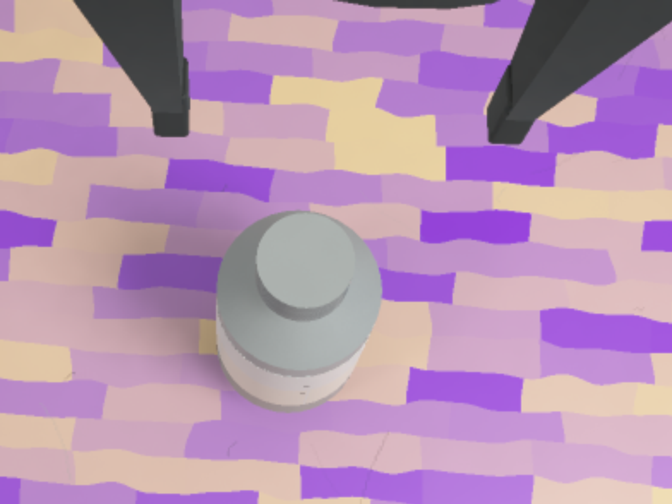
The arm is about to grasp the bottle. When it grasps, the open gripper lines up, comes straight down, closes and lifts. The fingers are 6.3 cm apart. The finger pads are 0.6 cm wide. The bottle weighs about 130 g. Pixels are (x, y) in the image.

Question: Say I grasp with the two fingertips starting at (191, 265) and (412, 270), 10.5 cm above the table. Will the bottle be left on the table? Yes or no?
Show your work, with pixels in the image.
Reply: Way in: clear.
The fingers overlap it by 0.4 cm from their tips.
Width at the pads: 2.7 cm
Once gripped, the pads press on it head-on.
Weight: about 130 g
Center of mass: (294, 312), 0.2 cm horizontally from the middle of where it's gripped
The pads can hold that.
Answer: No
